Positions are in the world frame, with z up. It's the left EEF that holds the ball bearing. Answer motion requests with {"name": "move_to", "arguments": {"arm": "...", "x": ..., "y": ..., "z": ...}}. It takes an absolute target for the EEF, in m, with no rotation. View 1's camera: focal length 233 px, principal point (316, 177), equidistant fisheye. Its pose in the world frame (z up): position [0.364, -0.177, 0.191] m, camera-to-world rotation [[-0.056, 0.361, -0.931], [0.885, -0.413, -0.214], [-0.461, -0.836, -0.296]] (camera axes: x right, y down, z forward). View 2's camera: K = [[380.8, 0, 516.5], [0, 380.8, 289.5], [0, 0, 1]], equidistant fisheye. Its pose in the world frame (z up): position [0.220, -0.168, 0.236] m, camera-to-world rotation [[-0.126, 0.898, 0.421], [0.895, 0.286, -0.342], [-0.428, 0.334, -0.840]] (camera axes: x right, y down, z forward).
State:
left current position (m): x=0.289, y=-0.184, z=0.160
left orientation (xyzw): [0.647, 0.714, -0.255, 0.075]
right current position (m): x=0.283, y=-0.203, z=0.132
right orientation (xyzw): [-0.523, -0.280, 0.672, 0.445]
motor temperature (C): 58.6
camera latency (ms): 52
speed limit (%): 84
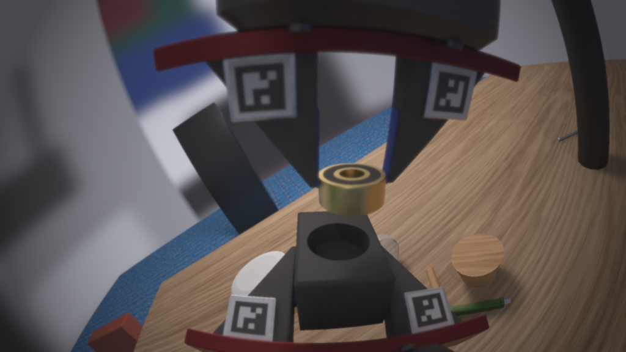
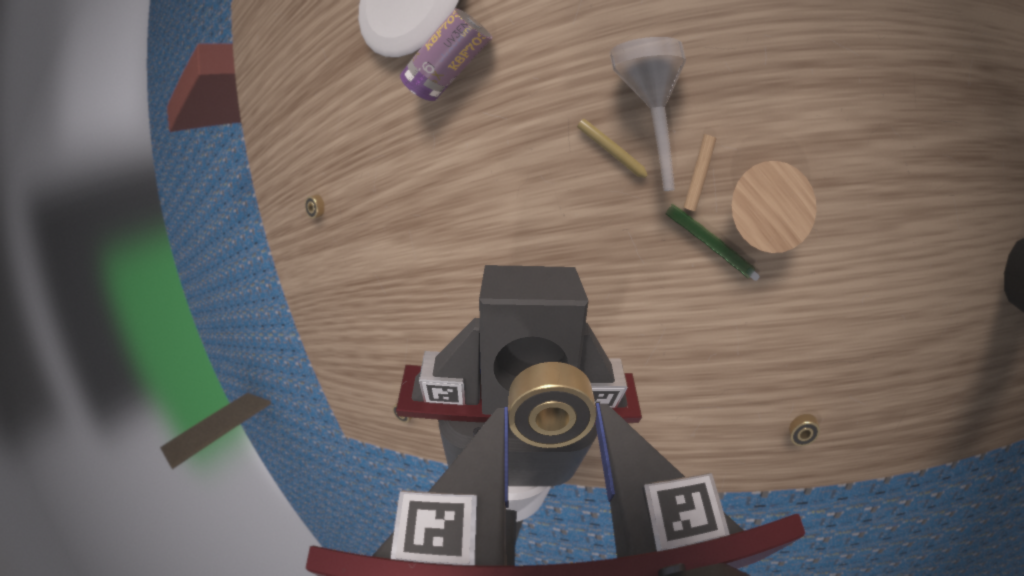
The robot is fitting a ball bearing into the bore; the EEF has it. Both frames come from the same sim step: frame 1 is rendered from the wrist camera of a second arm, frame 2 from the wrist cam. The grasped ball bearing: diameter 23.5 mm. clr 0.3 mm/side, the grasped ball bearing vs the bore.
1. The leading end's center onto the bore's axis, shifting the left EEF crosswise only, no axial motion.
{"name": "move_to", "arguments": {"arm": "left", "x": 0.292, "y": -0.188, "z": 0.162}}
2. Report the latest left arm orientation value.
[0.647, 0.714, -0.255, 0.075]
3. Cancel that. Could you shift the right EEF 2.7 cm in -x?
{"name": "move_to", "arguments": {"arm": "right", "x": 0.256, "y": -0.203, "z": 0.132}}
